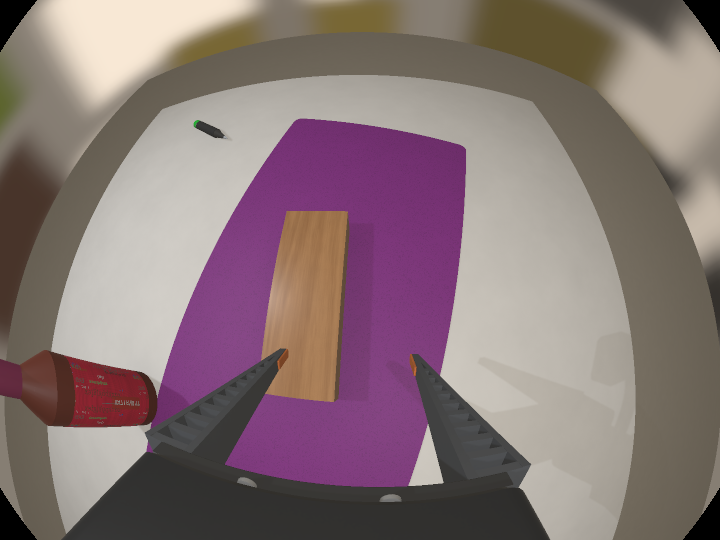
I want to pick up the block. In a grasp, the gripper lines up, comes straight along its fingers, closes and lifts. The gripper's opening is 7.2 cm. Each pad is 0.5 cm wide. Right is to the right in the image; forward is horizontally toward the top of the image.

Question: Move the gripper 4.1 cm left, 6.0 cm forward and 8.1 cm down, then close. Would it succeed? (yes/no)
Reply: yes

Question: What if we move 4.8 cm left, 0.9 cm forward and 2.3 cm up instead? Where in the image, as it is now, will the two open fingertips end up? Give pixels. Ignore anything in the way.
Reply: (202, 326) and (321, 338)

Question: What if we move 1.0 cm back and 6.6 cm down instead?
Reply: (309, 372) and (396, 375)

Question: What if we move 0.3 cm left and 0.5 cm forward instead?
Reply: (285, 343) and (404, 349)

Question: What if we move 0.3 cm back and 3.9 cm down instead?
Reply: (303, 361) and (400, 366)
